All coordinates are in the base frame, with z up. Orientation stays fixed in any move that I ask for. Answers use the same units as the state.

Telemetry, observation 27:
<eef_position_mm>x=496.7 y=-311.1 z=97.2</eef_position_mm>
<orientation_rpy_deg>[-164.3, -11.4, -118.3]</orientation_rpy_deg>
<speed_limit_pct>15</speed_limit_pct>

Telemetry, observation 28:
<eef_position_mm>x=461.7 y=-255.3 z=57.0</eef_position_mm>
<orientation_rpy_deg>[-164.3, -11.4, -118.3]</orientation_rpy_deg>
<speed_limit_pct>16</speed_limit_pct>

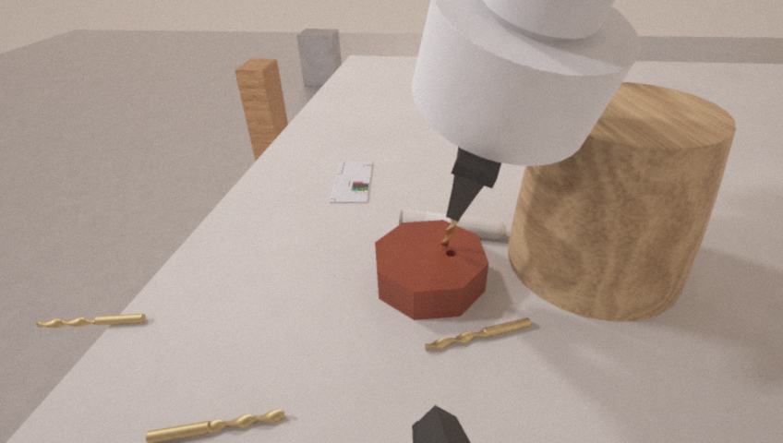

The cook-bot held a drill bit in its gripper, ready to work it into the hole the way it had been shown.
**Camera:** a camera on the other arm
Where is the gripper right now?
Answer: x=461.7 y=-255.3 z=57.0
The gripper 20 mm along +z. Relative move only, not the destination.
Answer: x=0.0 y=0.0 z=20.0
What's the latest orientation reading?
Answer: [-164.3, -11.4, -118.3]
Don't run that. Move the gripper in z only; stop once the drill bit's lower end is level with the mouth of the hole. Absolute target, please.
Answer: x=461.7 y=-255.3 z=55.2
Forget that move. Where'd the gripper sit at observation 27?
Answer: x=496.7 y=-311.1 z=97.2
